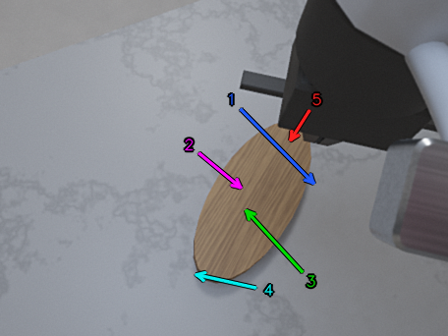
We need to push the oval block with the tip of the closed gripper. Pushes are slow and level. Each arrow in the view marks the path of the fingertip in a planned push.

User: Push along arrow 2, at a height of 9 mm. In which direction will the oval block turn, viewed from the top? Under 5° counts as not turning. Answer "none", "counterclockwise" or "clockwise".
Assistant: none
